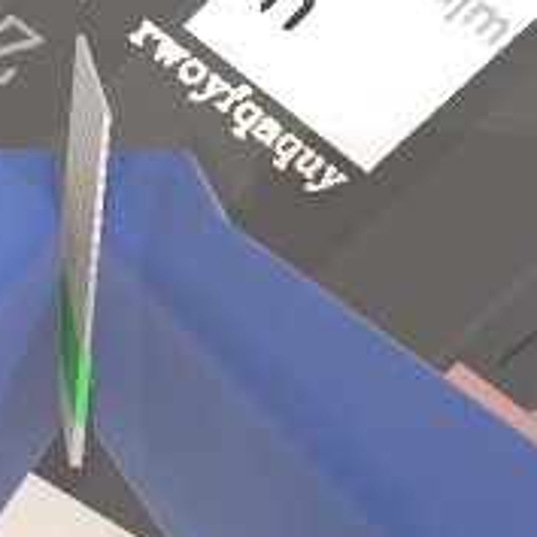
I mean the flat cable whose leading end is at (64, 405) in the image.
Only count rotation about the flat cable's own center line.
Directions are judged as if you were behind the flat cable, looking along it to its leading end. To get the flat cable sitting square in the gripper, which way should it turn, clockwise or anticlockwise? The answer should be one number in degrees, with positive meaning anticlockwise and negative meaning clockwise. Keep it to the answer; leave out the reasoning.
-5.2
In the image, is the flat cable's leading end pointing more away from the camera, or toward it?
away
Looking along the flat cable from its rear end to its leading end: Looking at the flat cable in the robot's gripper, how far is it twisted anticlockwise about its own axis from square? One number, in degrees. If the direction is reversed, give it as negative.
5.2
